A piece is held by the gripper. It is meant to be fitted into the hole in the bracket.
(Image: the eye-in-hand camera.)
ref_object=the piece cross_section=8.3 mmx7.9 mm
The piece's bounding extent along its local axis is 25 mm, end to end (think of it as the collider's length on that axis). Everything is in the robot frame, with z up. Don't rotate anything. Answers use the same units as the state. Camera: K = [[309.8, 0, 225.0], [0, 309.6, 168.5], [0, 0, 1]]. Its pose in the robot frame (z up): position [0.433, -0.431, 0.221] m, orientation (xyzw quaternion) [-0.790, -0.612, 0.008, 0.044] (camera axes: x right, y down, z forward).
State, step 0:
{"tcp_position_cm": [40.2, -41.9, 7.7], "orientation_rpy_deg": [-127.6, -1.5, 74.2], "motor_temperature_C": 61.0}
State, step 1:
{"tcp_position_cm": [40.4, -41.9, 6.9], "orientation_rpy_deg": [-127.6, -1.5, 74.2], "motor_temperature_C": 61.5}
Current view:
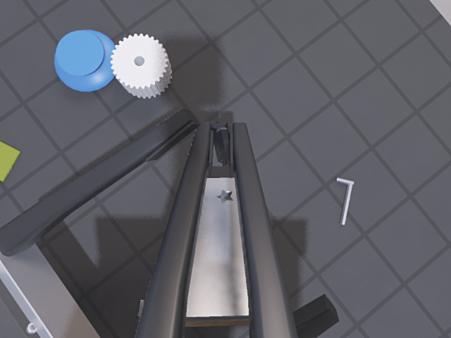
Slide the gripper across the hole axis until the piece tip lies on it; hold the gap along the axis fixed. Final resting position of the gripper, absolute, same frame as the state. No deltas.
[40.7, -42.0, 7.2]
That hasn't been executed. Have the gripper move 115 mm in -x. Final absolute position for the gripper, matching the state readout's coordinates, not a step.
[28.9, -41.9, 6.9]
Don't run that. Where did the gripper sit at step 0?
[40.2, -41.9, 7.7]
